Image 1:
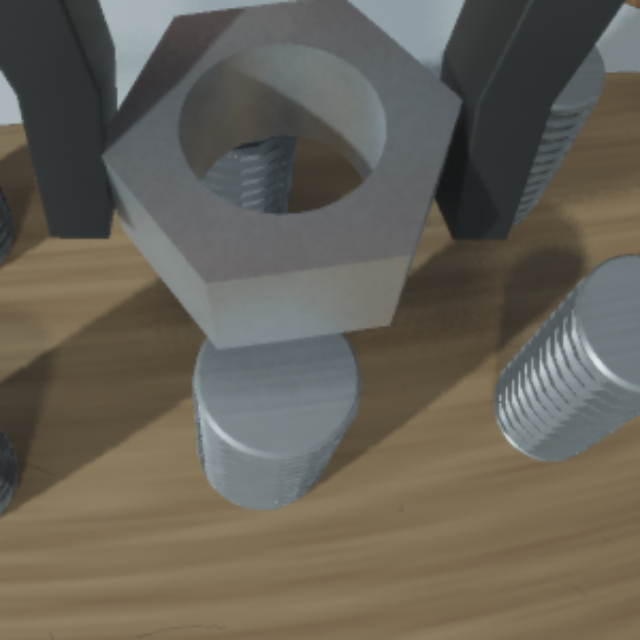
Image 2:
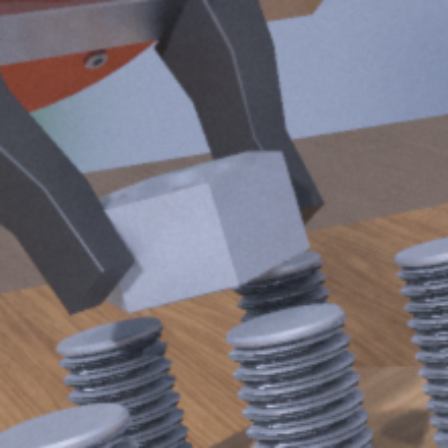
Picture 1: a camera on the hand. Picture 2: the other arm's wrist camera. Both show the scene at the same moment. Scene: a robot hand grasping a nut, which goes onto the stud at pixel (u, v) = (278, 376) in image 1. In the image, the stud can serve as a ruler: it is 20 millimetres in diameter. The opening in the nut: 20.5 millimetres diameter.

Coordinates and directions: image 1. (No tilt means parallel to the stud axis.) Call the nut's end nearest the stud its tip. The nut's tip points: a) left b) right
b
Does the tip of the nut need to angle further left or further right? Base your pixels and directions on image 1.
Further left
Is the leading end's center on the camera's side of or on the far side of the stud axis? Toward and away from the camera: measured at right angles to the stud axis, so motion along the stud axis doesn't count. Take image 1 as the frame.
far side
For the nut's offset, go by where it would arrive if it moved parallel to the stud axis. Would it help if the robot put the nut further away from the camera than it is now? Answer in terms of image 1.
No
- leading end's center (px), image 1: (282, 209)
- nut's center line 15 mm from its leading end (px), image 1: (282, 134)
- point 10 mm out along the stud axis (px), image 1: (284, 346)
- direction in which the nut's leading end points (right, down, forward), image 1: [0.09, 0.53, 0.84]
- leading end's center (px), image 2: (206, 275)
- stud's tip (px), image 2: (283, 320)
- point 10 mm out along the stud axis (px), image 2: (269, 259)
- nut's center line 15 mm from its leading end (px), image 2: (180, 191)
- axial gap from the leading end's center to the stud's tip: 8 mm
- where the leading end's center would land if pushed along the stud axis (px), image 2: (217, 320)
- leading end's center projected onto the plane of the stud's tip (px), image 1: (278, 240)
